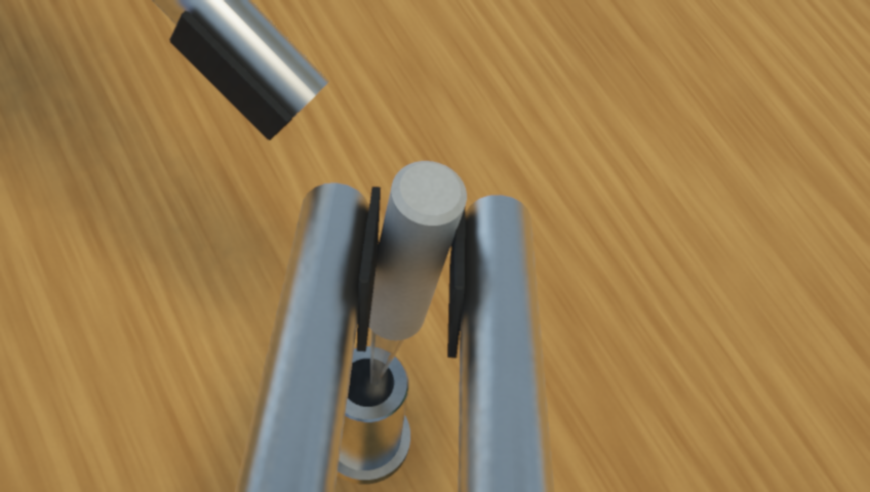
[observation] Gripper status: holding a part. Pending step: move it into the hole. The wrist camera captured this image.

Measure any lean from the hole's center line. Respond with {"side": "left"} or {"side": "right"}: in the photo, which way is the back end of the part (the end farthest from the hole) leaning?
{"side": "right"}

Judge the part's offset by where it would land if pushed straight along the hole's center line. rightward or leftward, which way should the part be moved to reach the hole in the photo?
leftward

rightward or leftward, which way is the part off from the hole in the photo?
rightward
